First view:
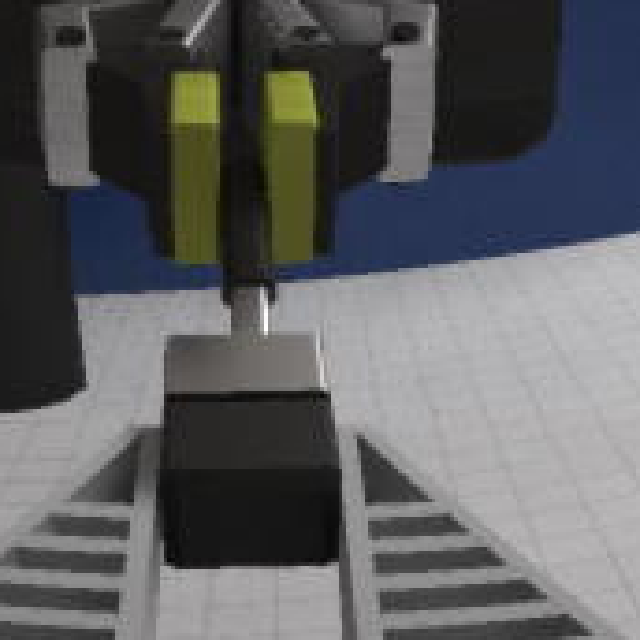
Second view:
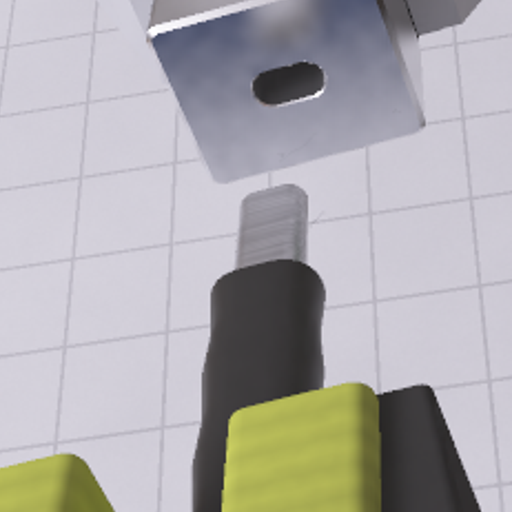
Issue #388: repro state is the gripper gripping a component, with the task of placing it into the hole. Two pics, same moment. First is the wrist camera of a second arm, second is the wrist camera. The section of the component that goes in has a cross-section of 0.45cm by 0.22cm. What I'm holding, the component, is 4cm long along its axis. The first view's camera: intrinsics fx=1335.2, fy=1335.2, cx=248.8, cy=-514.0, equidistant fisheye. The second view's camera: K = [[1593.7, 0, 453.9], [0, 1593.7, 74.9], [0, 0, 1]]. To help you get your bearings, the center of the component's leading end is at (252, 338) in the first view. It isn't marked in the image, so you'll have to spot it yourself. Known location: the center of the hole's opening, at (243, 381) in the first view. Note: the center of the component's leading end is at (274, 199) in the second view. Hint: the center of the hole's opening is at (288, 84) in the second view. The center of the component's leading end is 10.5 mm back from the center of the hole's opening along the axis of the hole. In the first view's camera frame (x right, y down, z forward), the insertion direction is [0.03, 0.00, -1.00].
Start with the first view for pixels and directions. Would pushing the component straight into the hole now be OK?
No. Shift the component 1.2 mm to the left and 1.7 mm nearer to the camera. Then push it straight in.

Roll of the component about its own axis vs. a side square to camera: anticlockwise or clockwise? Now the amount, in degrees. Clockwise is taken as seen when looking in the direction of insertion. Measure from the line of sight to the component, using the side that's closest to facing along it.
Can't tell exactly from this view: somewhere between 18 degrees clockwise and 10 degrees anticlockwise. I'd look again from closer, or from another side.
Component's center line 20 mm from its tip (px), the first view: (246, 248)
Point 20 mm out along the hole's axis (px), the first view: (238, 282)
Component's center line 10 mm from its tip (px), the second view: (267, 302)
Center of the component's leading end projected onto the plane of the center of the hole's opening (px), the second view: (279, 108)
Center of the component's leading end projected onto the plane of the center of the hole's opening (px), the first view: (255, 393)

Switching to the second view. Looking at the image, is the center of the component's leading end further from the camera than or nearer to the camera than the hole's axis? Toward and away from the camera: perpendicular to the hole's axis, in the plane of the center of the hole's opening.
Further

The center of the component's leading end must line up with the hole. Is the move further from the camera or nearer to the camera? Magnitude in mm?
2.0 mm nearer

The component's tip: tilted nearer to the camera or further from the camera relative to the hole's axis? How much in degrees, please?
0 degrees
